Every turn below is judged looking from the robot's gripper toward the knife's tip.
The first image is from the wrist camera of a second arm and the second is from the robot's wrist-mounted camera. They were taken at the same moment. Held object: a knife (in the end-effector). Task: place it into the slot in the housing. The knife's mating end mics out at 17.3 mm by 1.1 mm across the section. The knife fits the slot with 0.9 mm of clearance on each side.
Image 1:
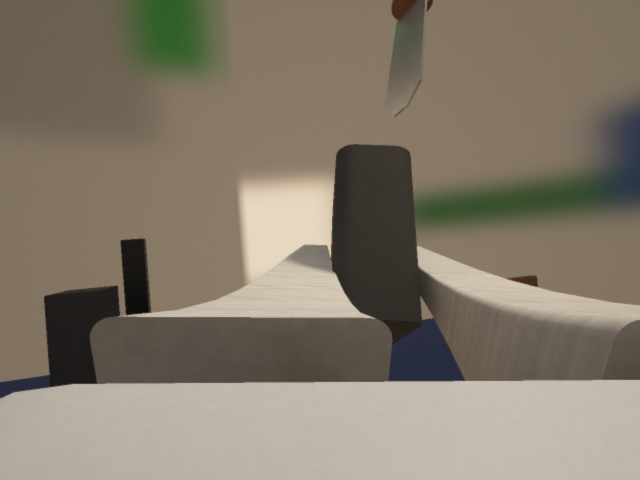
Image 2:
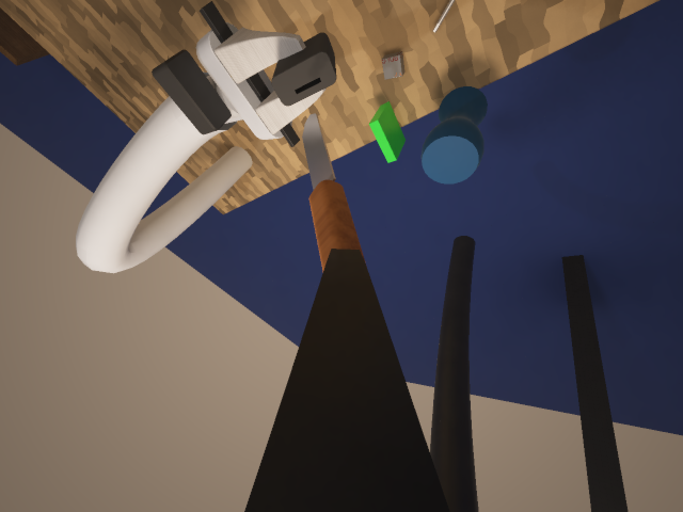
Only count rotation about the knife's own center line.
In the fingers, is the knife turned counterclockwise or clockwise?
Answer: Clockwise
